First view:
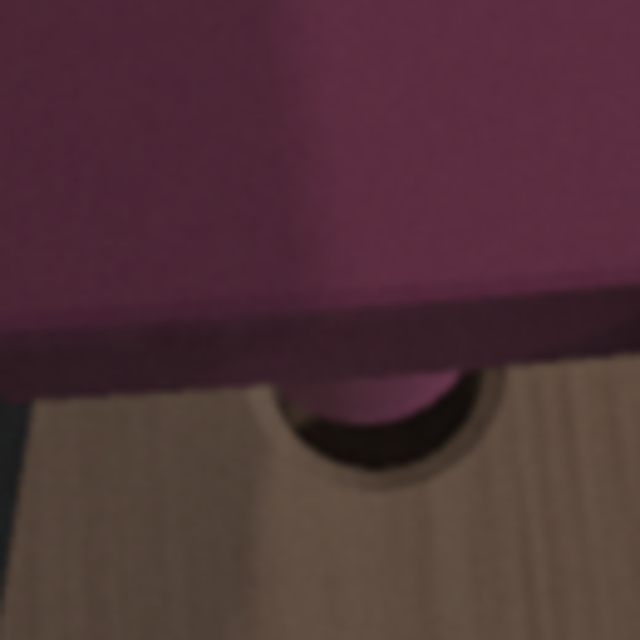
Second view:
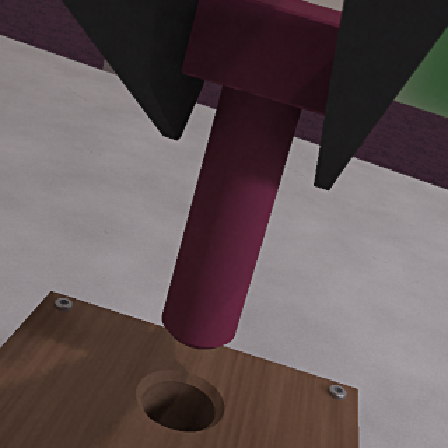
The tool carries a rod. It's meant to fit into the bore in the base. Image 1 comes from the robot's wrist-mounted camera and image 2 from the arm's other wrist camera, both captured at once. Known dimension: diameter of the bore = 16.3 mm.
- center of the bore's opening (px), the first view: [375, 360]
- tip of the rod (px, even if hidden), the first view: [362, 309]
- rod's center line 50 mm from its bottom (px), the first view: [340, 88]
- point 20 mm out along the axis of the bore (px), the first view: [371, 308]
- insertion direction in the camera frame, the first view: [0.00, 0.34, 0.94]
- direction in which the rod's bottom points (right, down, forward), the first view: [0.00, 0.34, 0.94]
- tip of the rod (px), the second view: [196, 332]
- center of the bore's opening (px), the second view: [180, 399]
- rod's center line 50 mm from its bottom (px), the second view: [258, 110]
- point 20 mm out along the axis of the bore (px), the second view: [203, 318]
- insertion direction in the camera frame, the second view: [-0.26, 0.93, 0.24]
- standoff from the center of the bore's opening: 16.1 mm
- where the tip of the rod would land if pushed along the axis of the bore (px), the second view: [178, 396]
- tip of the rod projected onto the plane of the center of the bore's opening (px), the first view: [366, 350]
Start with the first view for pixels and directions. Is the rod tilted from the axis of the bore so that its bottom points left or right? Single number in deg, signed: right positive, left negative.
0
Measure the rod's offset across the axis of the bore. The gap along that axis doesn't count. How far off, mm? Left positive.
0.7 mm
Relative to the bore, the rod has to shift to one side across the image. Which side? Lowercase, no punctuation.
right
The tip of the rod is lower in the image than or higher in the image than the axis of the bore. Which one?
higher
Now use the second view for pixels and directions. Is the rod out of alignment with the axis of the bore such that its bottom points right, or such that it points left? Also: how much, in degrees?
0°
